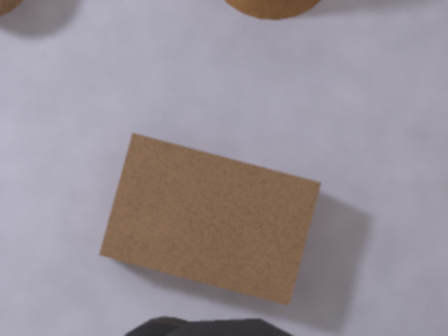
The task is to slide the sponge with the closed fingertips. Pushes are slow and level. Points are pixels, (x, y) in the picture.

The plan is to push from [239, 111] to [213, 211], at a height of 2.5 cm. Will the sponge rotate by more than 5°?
No
